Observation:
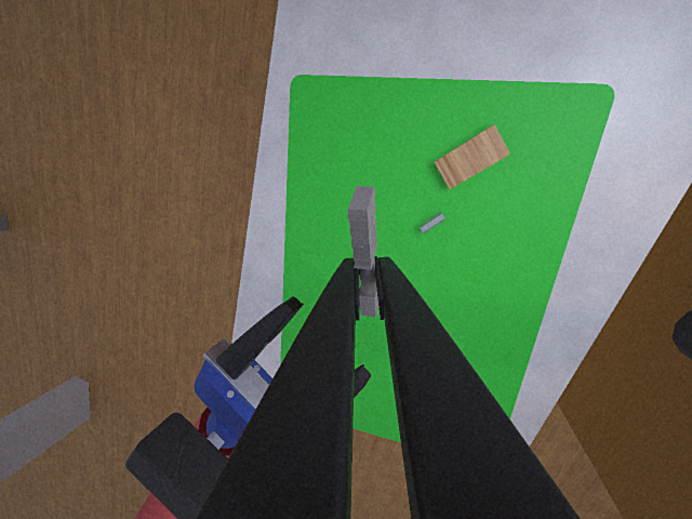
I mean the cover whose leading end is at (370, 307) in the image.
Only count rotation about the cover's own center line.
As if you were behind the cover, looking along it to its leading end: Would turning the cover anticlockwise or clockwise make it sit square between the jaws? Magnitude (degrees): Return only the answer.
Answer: Anticlockwise, 12.4 deg
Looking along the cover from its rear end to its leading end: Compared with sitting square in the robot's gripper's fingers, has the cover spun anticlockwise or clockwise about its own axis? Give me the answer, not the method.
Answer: Clockwise
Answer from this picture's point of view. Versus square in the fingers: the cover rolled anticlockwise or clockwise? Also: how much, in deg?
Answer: Clockwise, 12.4 deg
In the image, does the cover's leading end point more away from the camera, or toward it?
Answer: Away
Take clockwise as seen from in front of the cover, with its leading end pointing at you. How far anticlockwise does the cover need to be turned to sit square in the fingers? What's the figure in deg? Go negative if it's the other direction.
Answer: -12.4
